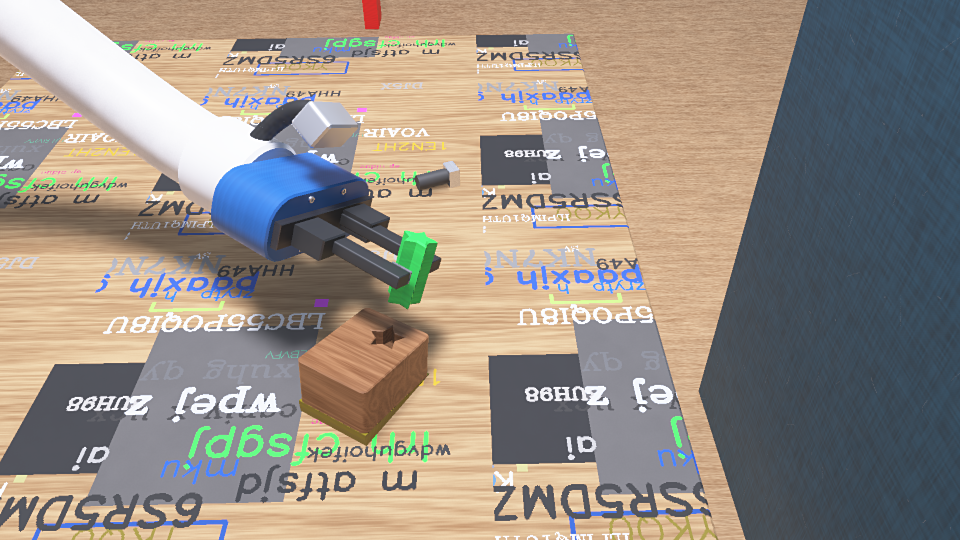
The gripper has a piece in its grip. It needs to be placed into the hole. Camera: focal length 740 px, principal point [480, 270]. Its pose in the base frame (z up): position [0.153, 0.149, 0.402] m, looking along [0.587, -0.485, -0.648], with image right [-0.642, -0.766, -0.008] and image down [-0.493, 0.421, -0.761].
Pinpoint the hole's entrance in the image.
[386, 337]

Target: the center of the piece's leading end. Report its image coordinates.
[401, 300]

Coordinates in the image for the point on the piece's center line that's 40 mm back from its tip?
[416, 250]

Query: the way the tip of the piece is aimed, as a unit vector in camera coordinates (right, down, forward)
[-0.28, 0.86, 0.43]

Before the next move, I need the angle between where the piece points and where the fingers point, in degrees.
90 degrees

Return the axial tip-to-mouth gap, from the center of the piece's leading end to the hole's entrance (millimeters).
22 mm

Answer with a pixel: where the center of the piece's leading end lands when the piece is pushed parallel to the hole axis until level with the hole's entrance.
[401, 325]

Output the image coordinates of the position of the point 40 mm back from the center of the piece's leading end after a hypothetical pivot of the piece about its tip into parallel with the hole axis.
[402, 251]

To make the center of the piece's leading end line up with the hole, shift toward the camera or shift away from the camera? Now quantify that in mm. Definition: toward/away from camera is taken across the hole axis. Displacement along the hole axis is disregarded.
Toward, 12 mm

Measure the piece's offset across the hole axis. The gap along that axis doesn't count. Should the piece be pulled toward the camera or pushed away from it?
pulled

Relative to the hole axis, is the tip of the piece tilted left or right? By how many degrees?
Left, 13 degrees

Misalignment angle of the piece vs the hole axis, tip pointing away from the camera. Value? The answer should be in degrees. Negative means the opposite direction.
-6

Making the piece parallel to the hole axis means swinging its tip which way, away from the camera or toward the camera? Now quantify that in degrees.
Away, 6 degrees

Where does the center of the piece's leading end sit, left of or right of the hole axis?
Right

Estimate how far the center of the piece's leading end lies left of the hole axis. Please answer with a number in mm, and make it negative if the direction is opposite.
-11

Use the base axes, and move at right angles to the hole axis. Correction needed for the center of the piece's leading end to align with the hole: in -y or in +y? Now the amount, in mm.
+y, 16 mm

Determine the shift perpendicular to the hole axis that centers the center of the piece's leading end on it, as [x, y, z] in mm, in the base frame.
[-4.1, 15.7, 2.3]

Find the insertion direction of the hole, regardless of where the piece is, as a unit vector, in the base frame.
[-0.05, 0.13, -0.99]
